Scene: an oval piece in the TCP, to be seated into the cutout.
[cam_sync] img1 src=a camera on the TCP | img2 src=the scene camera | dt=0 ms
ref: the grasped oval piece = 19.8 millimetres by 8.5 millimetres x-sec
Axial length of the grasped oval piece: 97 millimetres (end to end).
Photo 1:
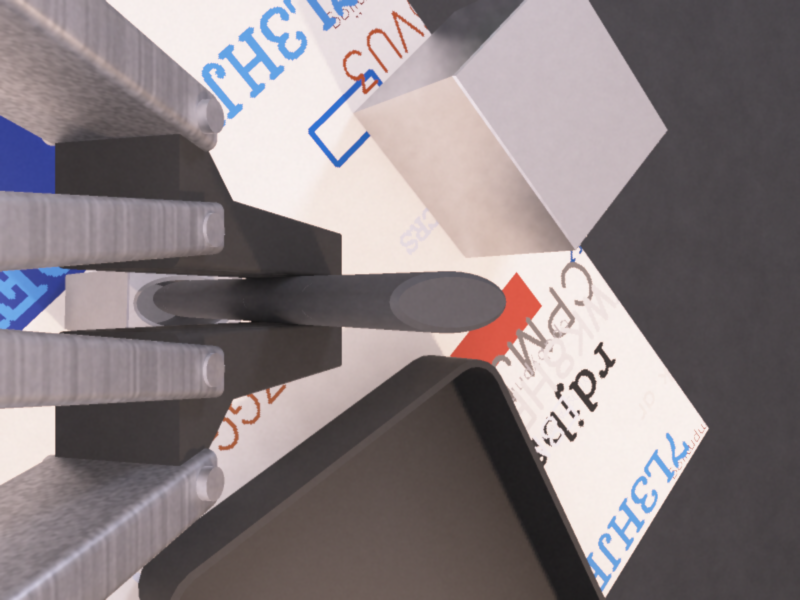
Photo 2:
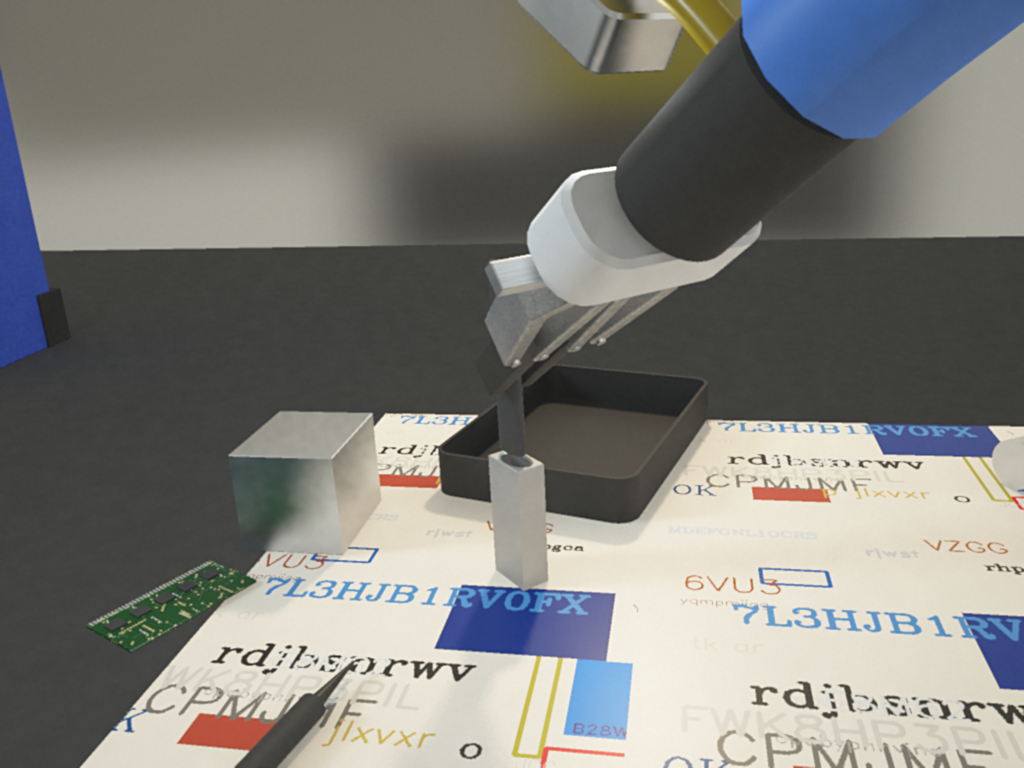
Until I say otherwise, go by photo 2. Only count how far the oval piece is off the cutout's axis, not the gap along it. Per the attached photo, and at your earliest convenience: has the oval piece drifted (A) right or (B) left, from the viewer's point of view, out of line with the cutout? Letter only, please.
B

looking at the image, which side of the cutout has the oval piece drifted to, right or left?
left
